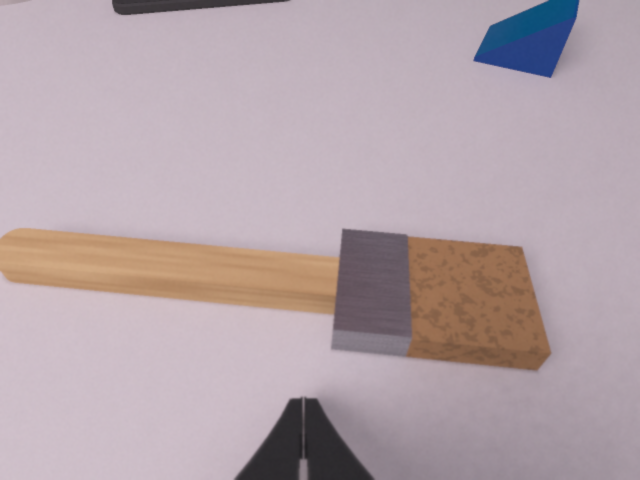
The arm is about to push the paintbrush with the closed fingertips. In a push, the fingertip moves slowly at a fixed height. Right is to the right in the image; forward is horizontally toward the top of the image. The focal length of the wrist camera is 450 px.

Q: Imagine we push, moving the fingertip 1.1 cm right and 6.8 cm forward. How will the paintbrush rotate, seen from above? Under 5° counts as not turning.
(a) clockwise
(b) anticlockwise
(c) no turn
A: b
